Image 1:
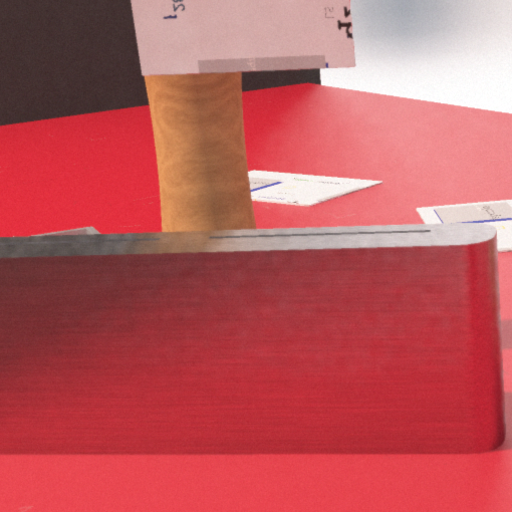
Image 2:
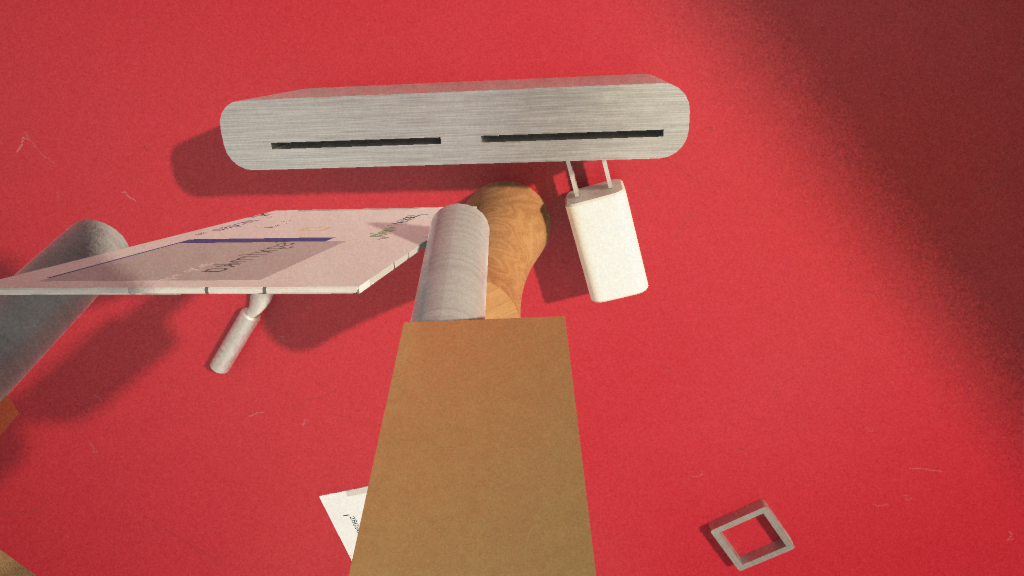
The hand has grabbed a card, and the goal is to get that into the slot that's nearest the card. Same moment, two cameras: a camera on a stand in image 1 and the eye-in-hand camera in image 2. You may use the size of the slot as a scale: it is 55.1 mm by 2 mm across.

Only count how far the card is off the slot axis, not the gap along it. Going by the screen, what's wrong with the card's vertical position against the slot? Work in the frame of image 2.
It's low
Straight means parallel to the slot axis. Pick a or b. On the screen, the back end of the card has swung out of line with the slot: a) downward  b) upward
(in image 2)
b
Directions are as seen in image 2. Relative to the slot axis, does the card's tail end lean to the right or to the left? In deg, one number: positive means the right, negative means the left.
-1
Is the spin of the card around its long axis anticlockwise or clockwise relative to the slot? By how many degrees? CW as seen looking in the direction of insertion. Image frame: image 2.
0 deg
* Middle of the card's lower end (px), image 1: (247, 71)
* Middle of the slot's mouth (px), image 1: (318, 234)
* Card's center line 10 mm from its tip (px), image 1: (242, 31)
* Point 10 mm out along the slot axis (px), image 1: (314, 194)
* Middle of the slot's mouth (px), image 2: (354, 143)
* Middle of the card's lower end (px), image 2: (374, 210)
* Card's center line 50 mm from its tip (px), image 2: (285, 242)
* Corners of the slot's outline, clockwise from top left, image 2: (272, 142), (439, 137), (440, 143), (273, 149)
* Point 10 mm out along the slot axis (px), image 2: (343, 148)
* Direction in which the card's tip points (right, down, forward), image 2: [0.11, -0.23, 0.97]
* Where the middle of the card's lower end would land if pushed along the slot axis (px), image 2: (411, 178)
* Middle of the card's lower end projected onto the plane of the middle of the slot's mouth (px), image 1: (262, 225)
